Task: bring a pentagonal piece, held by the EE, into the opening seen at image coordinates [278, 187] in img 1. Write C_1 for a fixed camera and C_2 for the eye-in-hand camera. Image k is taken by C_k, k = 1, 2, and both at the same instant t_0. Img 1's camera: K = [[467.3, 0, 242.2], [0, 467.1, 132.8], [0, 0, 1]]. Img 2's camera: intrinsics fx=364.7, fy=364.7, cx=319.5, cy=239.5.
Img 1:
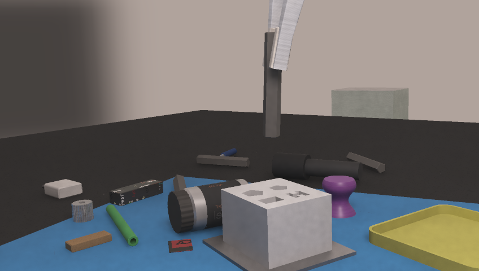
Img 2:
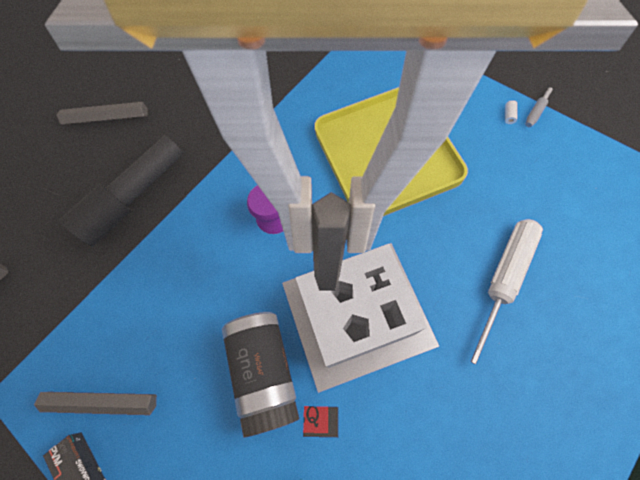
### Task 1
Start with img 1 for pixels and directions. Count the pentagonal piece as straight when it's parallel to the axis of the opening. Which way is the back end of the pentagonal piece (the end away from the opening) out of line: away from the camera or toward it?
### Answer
Toward it
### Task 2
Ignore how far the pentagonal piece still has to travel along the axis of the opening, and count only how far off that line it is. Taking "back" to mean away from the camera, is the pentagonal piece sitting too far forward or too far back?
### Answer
too far back
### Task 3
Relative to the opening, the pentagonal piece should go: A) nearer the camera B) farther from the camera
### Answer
A
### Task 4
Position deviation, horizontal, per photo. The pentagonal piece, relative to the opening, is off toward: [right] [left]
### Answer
Left
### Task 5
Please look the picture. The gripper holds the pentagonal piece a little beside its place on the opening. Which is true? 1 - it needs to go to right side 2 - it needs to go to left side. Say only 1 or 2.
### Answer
1
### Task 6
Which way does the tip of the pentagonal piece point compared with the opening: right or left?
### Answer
Left
